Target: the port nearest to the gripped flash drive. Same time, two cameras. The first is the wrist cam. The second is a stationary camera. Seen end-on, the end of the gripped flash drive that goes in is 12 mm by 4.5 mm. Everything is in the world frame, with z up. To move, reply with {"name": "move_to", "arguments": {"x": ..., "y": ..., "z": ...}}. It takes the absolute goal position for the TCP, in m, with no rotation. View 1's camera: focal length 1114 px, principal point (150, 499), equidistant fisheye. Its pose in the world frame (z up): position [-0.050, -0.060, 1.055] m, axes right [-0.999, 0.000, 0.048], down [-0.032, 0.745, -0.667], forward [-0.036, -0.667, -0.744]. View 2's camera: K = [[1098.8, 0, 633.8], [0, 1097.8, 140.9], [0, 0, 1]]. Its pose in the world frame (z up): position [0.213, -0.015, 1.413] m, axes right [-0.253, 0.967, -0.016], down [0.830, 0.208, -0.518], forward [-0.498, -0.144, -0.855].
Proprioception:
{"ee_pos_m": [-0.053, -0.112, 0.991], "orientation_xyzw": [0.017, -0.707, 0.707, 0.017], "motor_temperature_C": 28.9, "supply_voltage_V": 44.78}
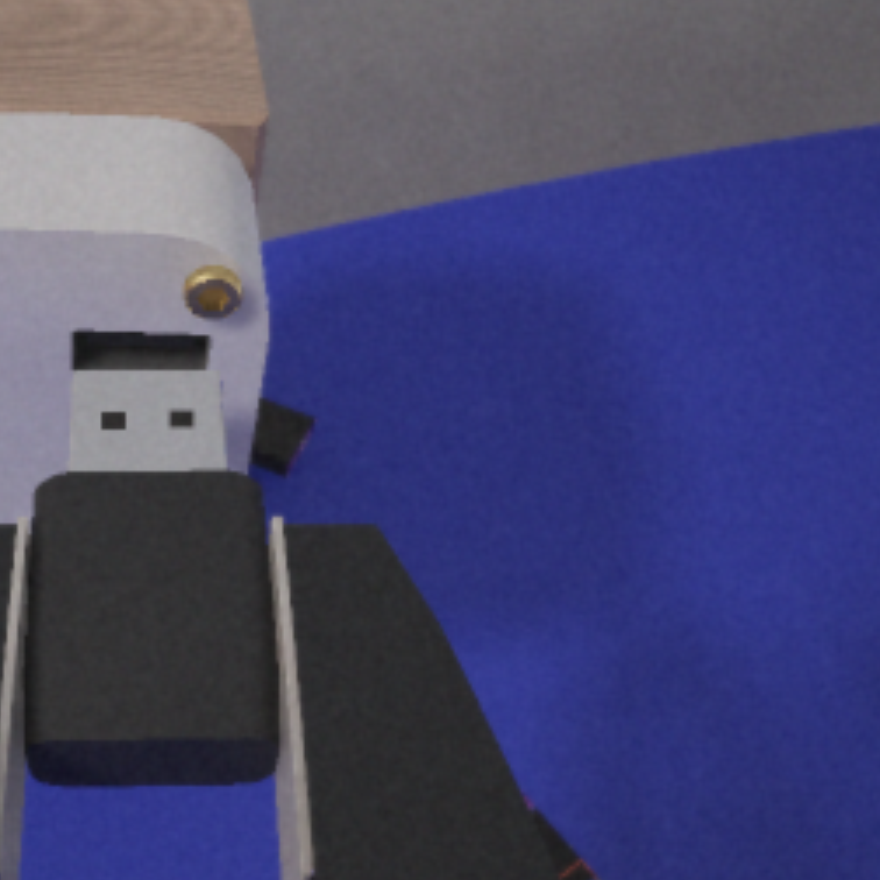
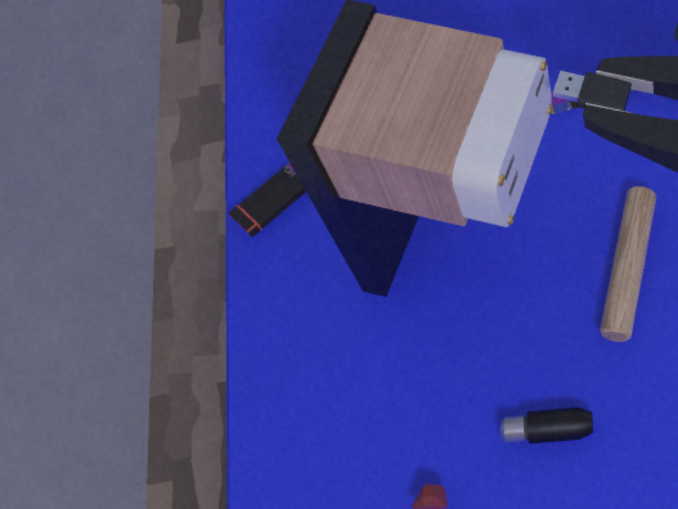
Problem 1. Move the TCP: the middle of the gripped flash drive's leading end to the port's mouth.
{"name": "move_to", "arguments": {"x": -0.053, "y": -0.120, "z": 0.987}}

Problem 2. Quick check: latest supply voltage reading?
44.78 V

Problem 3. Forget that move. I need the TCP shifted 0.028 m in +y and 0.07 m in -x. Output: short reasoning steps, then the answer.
Now at [-0.053, -0.112, 0.991]
Move by [-0.070, 0.028, 0.000]
x: -0.053 - 0.070 = -0.123
y: -0.112 + 0.028 = -0.084
z: 0.991 + 0.000 = 0.991
Answer: {"name": "move_to", "arguments": {"x": -0.123, "y": -0.084, "z": 0.991}}
